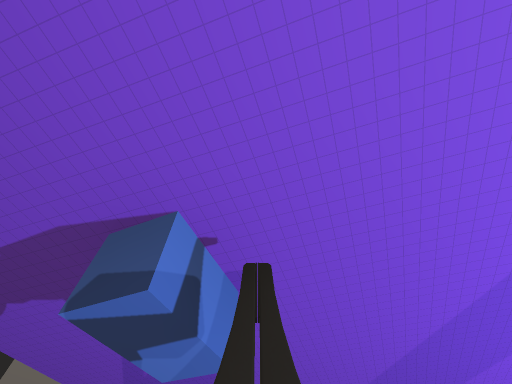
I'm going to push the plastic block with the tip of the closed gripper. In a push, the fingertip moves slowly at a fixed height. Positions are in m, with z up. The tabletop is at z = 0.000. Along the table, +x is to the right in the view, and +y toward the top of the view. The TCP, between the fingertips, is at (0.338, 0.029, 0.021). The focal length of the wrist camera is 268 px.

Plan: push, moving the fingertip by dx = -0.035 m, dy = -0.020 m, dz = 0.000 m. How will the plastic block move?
It slides along with almost no turn.
